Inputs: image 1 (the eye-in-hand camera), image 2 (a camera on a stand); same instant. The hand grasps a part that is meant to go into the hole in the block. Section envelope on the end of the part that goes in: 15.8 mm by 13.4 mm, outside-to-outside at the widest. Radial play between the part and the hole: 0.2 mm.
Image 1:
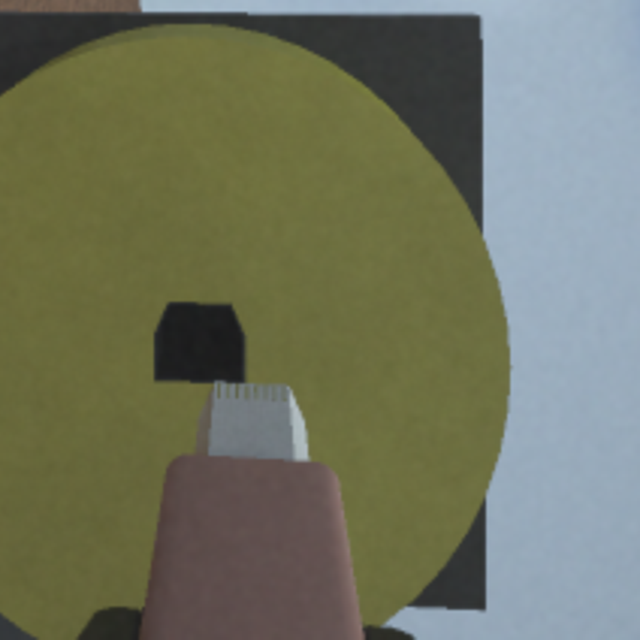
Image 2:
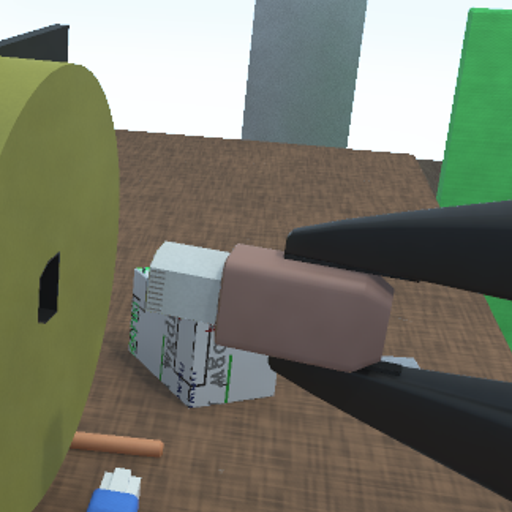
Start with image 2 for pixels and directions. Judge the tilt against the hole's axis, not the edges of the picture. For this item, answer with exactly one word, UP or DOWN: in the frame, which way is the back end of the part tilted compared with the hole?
DOWN

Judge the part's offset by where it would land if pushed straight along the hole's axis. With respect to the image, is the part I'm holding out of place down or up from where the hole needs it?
up

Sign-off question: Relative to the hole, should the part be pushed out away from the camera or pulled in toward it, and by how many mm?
Out away from the camera, 6 mm

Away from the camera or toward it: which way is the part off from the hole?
toward

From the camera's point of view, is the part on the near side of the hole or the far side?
The near side.
